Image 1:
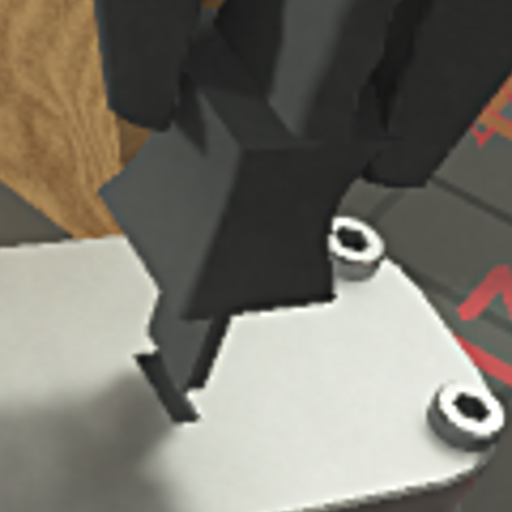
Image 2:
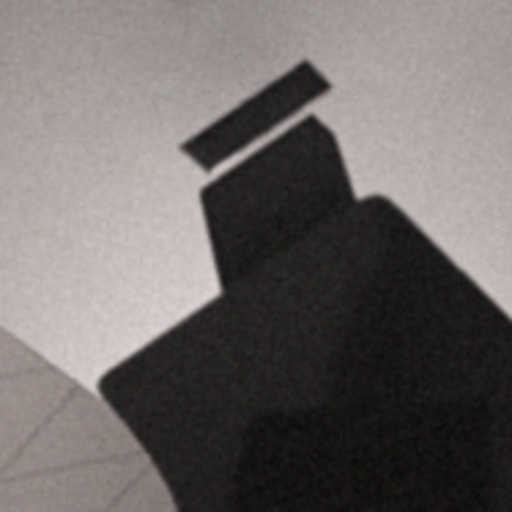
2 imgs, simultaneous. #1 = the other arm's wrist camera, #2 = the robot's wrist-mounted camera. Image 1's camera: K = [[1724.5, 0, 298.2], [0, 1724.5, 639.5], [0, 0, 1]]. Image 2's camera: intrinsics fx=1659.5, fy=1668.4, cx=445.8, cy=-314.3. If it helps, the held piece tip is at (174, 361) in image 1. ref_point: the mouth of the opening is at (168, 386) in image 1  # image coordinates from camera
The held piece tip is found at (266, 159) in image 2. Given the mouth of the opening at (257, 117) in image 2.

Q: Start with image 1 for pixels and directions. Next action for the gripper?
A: It's lined up and straight, so push it straight in.
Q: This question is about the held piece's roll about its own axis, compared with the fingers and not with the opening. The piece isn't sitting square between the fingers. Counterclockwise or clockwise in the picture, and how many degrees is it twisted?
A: Counterclockwise, 26°
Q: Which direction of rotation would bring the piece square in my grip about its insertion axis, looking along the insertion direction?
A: Clockwise
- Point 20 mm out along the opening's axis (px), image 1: (245, 181)
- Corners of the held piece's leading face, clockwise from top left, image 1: (145, 332), (165, 329), (203, 390), (183, 394)
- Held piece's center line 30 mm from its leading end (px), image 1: (300, 22)
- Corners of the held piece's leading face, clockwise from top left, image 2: (197, 189), (313, 110), (334, 130), (219, 208)
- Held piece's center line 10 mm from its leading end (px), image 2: (313, 330)
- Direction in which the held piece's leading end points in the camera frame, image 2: [-0.29, -0.48, 0.83]
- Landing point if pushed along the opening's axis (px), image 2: (255, 121)
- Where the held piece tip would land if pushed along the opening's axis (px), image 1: (165, 384)
